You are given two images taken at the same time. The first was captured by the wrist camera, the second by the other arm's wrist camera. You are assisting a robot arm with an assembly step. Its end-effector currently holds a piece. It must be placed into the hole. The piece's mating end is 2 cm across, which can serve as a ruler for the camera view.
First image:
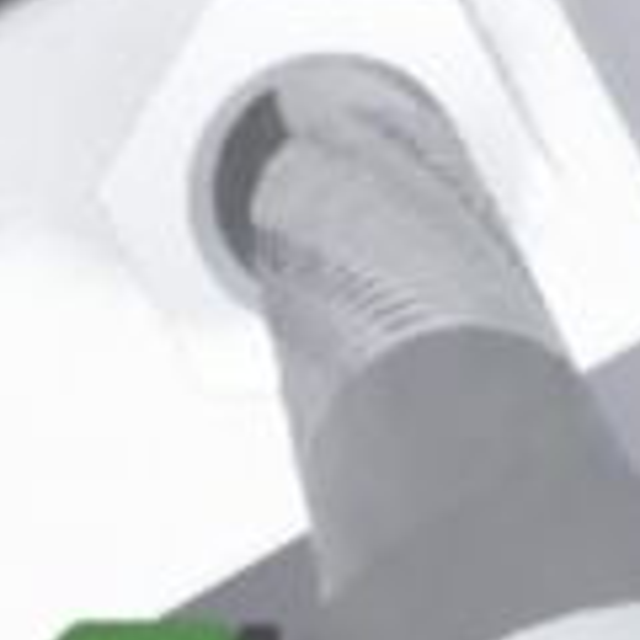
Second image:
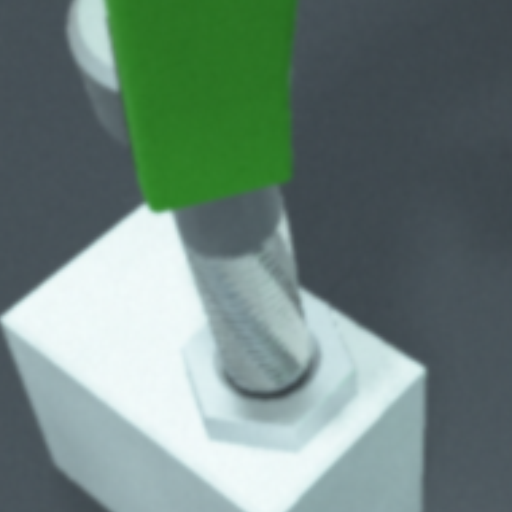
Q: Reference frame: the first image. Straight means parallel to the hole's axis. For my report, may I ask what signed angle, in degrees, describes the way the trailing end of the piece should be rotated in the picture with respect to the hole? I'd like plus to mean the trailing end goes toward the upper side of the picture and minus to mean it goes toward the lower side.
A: +6°
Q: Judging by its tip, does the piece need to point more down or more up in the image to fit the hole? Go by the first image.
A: down
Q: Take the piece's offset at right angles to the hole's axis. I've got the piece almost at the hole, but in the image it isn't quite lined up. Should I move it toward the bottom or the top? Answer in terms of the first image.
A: top
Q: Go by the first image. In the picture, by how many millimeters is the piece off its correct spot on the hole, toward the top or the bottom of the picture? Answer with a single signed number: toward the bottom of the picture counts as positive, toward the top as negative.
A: +0.9 mm
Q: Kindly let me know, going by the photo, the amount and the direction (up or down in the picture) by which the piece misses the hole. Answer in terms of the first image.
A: Down, 0.9 mm
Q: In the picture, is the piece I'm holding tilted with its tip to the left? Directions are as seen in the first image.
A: Yes
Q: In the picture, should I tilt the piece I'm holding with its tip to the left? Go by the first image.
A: No
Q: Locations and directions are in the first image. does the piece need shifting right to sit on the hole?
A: no
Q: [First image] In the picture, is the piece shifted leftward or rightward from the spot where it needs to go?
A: It's shifted rightward.
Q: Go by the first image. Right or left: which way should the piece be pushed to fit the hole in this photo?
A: It should be pushed to the left.
